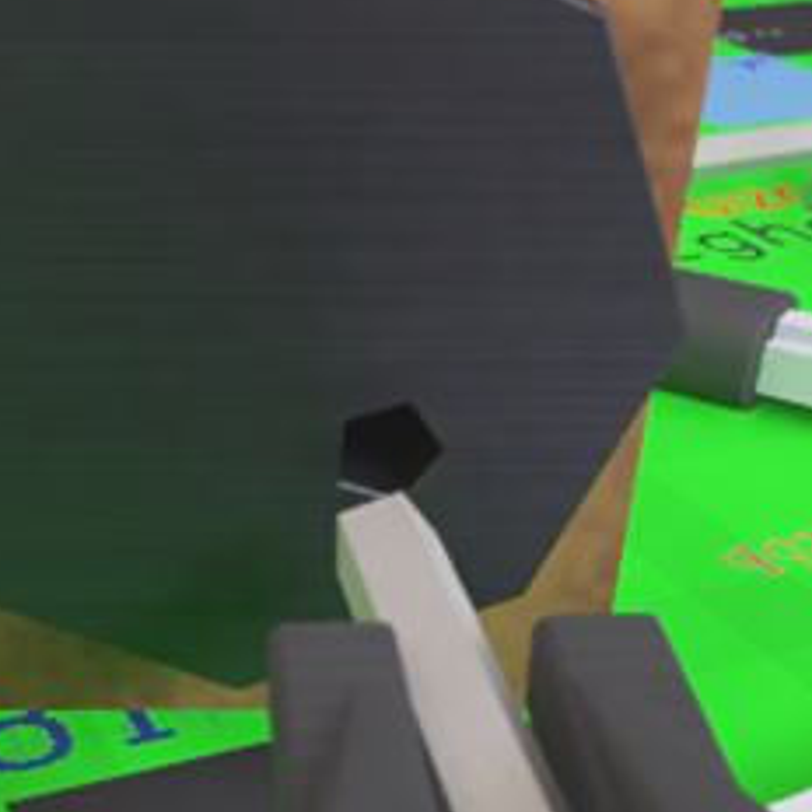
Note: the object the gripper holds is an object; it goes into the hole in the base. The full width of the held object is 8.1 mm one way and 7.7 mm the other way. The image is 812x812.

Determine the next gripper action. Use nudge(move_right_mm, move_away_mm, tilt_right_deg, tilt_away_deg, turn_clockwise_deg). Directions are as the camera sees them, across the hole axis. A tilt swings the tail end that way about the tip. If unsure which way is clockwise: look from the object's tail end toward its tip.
nudge(2.1, -3.2, -5, -1, 2)
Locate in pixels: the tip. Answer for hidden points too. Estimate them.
[382, 539]
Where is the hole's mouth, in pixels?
[387, 453]
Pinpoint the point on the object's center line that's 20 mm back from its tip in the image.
[444, 687]
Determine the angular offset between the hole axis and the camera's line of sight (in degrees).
27.9
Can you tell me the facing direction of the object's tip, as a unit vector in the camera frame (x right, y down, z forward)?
[-0.09, -0.53, 0.84]
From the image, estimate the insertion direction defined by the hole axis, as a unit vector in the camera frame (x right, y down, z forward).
[0.00, -0.53, 0.85]
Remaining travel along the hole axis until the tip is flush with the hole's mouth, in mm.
7 mm
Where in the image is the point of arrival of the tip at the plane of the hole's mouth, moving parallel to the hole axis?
[371, 494]
